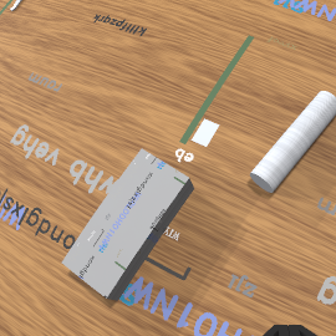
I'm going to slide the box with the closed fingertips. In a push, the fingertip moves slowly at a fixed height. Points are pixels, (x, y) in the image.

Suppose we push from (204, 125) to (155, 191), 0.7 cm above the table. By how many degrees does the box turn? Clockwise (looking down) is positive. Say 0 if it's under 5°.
0
